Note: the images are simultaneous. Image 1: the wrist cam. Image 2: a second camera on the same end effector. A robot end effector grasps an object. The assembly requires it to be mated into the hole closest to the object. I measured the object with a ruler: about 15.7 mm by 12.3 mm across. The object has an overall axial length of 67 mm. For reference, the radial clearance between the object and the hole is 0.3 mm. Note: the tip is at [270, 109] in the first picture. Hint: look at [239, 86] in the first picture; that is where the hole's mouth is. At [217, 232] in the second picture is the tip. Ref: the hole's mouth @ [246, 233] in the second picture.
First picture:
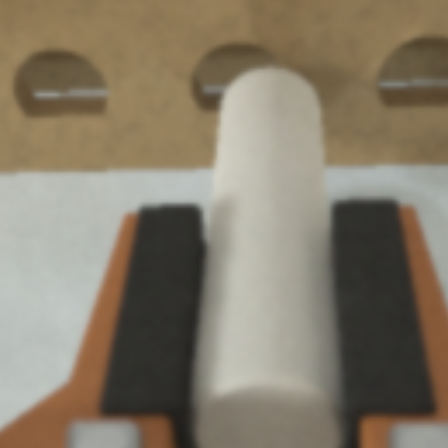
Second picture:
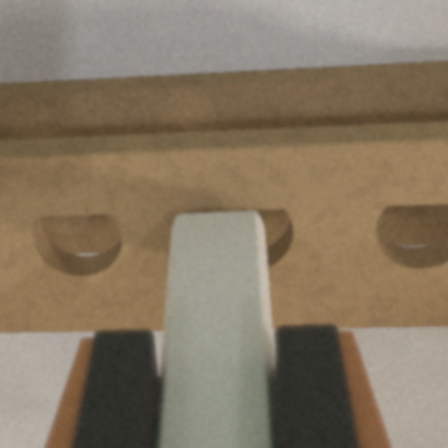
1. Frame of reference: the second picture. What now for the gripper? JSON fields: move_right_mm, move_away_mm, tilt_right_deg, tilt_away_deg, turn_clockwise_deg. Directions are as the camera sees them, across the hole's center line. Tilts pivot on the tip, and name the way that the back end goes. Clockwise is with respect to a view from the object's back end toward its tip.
{"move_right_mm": 4.9, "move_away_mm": 2.4, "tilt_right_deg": 0, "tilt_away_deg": -2, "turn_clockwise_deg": 1}
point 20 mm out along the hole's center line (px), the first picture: [235, 155]
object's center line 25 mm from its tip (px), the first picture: [269, 197]
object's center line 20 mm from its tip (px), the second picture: [217, 303]
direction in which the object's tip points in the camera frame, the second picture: [0.09, -0.54, 0.84]
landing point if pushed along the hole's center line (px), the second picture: [217, 222]
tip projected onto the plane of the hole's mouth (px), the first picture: [270, 98]
